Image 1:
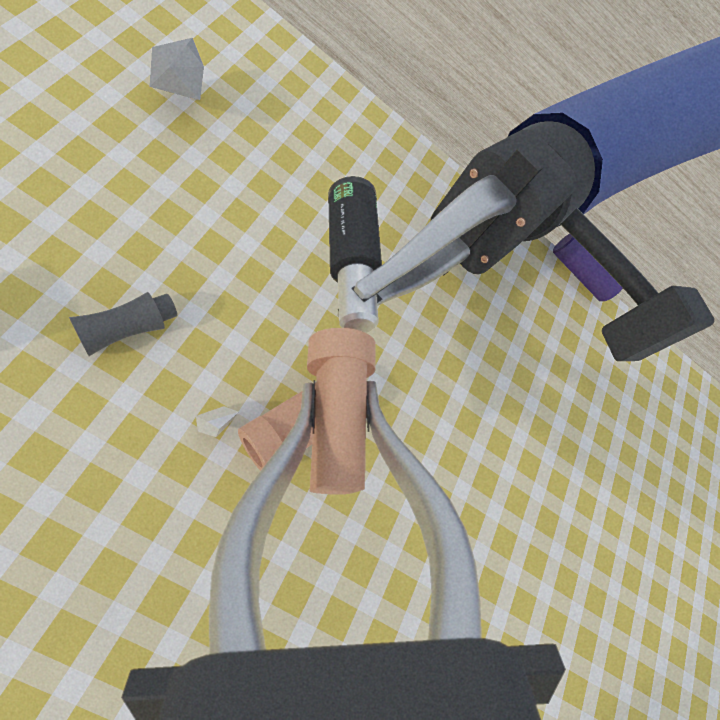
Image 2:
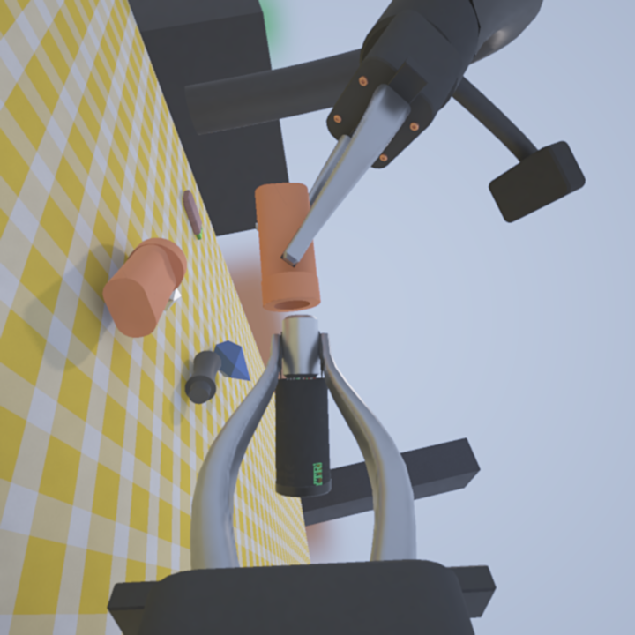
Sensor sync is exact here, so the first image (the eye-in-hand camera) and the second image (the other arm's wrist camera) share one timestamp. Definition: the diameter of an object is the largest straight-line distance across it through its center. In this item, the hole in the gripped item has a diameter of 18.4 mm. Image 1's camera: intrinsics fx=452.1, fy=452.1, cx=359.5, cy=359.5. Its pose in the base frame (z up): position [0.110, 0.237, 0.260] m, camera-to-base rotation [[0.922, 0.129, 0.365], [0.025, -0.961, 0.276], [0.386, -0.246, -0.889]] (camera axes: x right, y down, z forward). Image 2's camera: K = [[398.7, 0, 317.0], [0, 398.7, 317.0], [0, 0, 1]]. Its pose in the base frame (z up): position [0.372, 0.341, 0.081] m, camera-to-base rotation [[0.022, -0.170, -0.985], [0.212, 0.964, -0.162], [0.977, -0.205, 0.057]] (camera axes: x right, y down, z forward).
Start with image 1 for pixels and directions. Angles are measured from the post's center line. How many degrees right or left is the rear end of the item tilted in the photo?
4° left.
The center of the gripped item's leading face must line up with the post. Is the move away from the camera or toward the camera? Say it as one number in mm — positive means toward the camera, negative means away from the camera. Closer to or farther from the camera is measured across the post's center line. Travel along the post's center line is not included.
+1.1
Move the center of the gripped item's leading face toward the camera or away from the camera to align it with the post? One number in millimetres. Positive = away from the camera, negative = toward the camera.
-1.1
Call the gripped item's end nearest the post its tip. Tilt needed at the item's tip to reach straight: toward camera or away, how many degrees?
Away, 3°
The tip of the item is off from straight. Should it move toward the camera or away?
away
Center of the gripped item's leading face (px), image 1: x=342, y=342
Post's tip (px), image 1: x=359, y=326
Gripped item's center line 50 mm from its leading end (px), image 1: x=337, y=456
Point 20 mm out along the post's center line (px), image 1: x=361, y=367
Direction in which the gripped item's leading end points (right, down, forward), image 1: [0.02, -0.92, 0.39]
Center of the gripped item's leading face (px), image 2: x=292, y=305
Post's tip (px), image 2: x=300, y=316
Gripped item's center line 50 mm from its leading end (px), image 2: x=283, y=214
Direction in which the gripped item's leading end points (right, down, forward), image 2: [0.10, 0.97, -0.21]
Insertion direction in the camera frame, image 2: [0.03, 0.99, -0.17]
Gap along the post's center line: 7.2 mm
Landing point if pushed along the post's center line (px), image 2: x=292, y=319
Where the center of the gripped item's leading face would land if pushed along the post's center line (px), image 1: x=341, y=328
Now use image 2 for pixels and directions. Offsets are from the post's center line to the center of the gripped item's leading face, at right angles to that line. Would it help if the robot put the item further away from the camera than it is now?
No
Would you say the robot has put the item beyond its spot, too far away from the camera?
Yes
